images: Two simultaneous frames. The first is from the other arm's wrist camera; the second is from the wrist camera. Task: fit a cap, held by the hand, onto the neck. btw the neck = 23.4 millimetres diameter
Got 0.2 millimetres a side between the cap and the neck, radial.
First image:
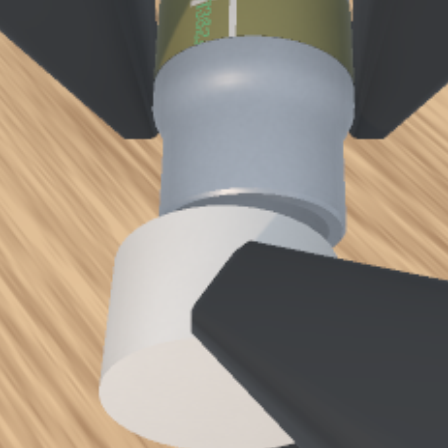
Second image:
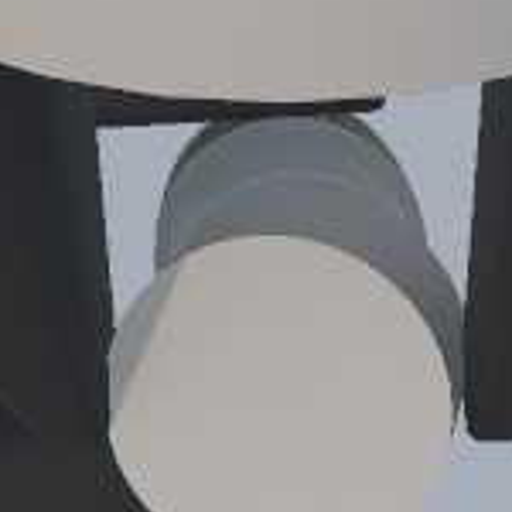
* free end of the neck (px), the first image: (252, 232)
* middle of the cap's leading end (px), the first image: (227, 271)
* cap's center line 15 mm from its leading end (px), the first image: (223, 382)
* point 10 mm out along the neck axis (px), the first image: (251, 309)
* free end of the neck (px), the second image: (296, 301)
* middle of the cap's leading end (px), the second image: (310, 348)
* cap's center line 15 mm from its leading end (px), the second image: (279, 401)
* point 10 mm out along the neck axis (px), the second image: (300, 330)
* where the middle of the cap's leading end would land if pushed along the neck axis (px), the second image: (308, 334)
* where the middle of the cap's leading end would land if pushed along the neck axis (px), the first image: (227, 235)
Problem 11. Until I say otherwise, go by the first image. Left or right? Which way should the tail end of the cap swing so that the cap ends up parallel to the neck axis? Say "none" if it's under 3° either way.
none
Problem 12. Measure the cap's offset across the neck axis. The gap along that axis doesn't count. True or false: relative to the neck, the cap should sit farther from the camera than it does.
False
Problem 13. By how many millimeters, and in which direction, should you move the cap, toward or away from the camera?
1.0 mm toward the camera
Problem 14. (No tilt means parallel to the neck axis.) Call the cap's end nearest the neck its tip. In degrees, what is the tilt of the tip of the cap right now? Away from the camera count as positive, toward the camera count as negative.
+11°
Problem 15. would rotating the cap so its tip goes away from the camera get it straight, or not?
no
